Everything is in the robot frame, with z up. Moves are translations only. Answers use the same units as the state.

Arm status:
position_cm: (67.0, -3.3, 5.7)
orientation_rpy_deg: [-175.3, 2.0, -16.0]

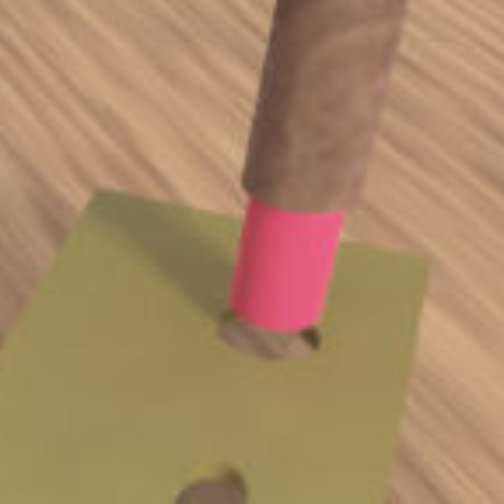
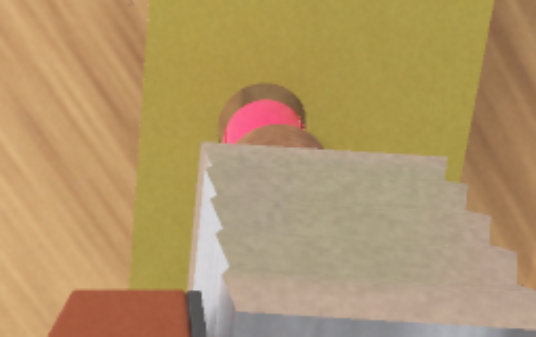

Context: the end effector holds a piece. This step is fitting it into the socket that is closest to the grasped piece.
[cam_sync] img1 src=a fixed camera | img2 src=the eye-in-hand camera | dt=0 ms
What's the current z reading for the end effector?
5.7
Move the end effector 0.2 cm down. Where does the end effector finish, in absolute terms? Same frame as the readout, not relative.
(67.0, -3.3, 5.5)
